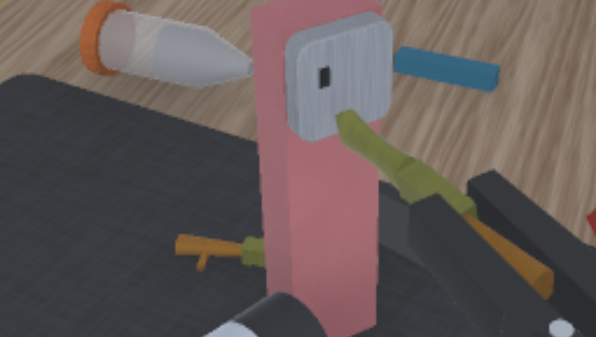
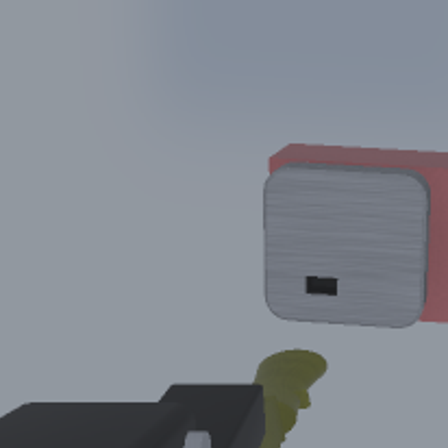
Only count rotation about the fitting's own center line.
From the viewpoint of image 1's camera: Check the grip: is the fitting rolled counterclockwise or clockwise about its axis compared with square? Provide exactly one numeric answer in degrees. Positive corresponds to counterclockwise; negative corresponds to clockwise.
10.2

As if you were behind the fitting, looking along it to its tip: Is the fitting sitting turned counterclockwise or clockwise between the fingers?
Counterclockwise
